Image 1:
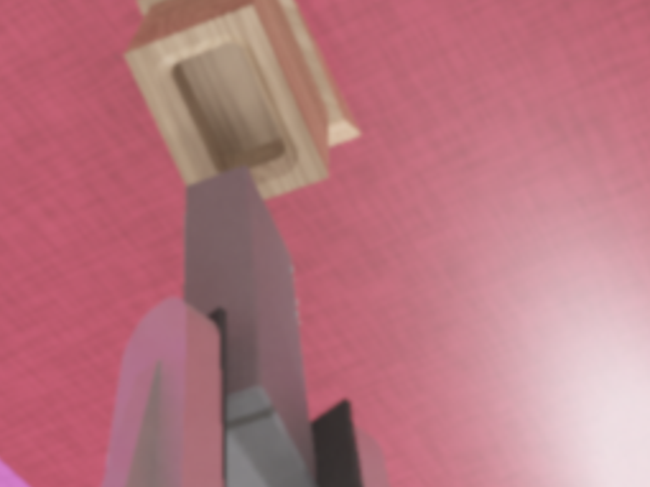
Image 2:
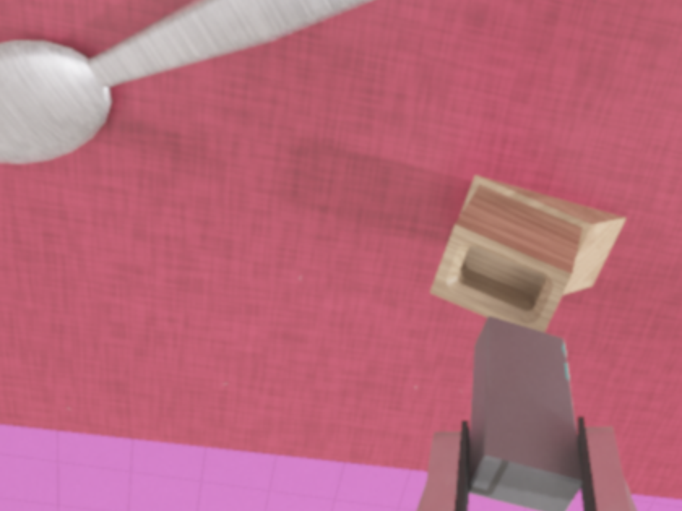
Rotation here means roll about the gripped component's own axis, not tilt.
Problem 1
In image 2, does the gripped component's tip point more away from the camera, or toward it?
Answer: away
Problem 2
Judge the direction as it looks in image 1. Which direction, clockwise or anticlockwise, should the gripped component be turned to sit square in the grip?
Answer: anticlockwise
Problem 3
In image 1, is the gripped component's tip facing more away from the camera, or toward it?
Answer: away
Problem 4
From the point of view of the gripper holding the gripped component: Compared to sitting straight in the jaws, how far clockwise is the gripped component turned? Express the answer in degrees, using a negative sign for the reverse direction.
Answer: 23.3
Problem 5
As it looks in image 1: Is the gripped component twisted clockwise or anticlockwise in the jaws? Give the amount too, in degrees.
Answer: 23.3 degrees clockwise
